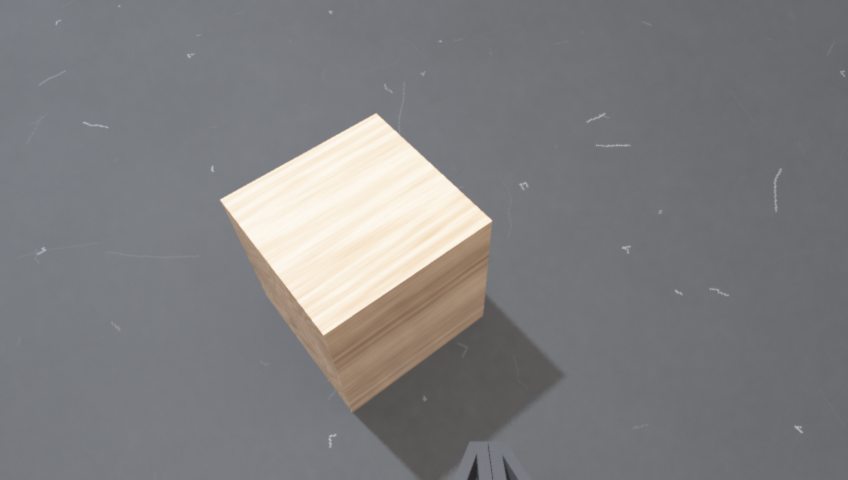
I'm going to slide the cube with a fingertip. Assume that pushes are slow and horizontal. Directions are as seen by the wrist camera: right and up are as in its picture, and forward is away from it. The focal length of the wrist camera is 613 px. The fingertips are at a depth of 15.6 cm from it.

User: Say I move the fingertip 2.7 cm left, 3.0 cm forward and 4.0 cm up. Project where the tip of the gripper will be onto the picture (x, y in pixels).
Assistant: (388, 284)

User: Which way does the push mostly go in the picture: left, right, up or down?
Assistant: up

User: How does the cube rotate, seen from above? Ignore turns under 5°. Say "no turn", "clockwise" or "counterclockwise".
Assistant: no turn
